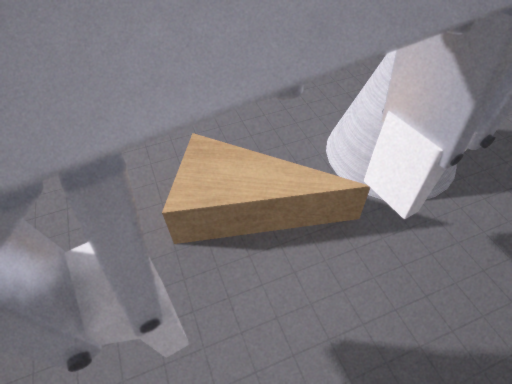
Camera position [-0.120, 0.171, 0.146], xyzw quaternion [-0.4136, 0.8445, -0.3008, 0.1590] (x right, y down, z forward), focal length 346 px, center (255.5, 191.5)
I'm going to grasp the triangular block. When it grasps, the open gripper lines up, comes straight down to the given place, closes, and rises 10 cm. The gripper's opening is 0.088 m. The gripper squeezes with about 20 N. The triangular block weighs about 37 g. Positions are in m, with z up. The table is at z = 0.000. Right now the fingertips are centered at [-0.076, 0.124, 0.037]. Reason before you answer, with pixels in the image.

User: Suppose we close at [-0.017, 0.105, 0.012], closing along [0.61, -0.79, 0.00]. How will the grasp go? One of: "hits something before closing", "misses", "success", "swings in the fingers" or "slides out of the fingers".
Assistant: Open fingertips: [213, 248] and [262, 124]
Their height above the table: 0.012 m
Way in: clear.
The fingers overlap it by 0.014 m from their tips.
Width at the pads: 0.042 m
Once gripped, the pads press on it about 15° from head-on.
Weight: about 37 g
Center of mass: [241, 191], 0.004 m horizontally from the middle of where it's gripped
The pads can hold that.
Answer: success
